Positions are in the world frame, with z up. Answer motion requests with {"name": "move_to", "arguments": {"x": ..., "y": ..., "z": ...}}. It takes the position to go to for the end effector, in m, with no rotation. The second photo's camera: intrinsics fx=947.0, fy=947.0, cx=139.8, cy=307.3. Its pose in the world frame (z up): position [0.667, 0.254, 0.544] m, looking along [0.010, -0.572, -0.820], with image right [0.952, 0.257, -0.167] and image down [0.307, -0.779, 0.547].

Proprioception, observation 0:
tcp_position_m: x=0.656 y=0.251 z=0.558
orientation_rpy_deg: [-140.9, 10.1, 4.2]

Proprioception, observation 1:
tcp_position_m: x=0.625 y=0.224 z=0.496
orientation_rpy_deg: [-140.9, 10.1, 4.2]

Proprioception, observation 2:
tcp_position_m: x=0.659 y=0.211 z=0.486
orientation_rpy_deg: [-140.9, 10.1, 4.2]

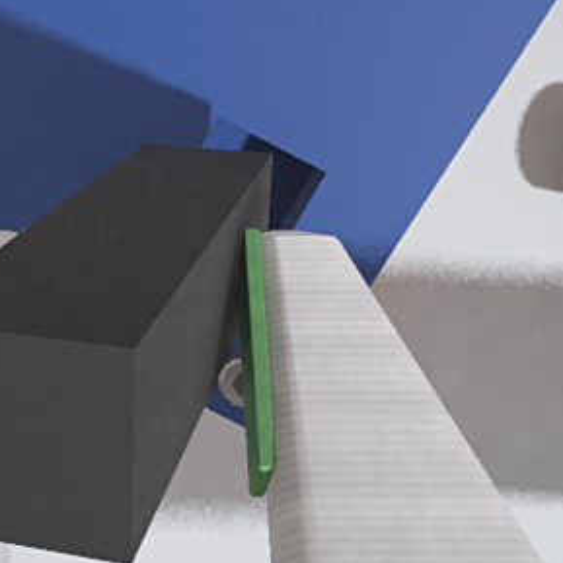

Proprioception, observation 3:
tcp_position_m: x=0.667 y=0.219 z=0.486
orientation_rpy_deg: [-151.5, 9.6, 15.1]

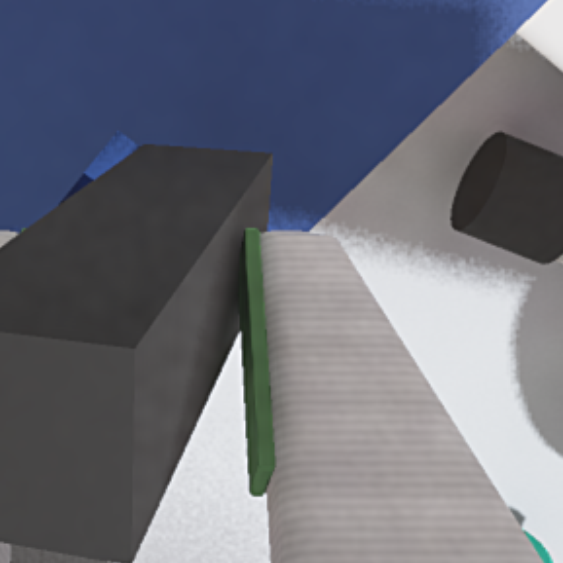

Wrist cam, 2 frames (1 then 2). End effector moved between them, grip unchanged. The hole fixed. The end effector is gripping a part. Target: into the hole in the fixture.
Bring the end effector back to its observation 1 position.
{"name": "move_to", "arguments": {"x": 0.625, "y": 0.224, "z": 0.496}}
